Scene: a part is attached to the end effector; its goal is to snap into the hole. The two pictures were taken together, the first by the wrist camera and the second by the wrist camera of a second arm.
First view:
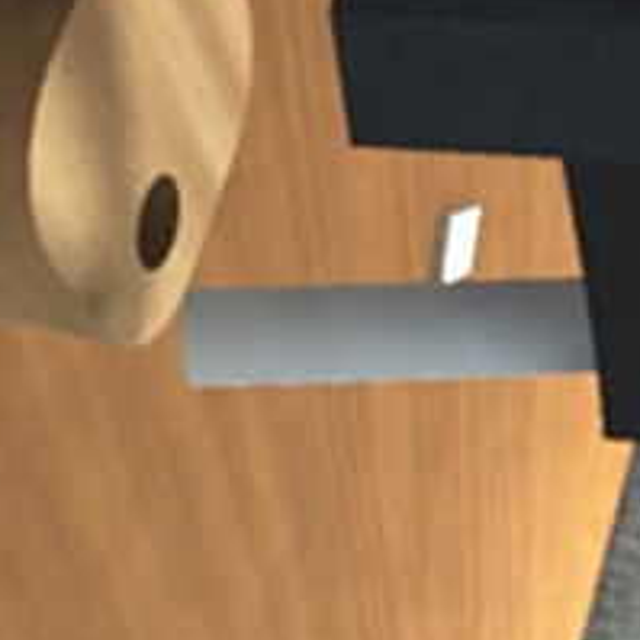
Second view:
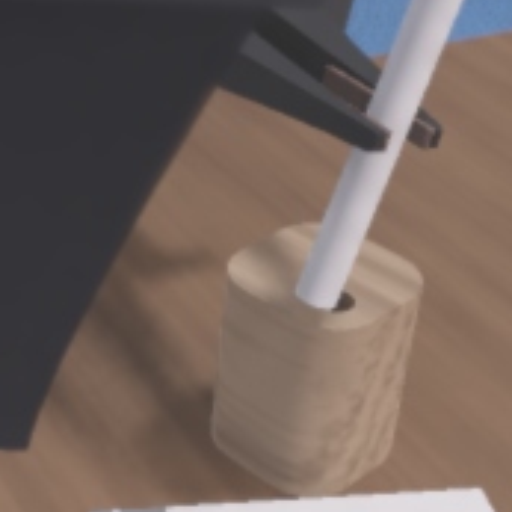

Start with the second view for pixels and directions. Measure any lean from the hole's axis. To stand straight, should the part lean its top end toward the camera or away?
toward
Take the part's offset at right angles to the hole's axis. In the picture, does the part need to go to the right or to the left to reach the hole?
It needs to go to the right.
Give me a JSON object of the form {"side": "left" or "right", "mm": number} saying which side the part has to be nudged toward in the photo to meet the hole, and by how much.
{"side": "right", "mm": 4}
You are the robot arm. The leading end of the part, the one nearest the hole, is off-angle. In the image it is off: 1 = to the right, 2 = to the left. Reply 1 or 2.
2
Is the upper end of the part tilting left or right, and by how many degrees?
Right, 13 degrees
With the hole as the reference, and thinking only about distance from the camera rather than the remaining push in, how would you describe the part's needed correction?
Further from the camera
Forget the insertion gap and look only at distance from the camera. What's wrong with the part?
Too close to the camera.
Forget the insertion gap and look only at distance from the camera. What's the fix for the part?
Move it away from the camera.
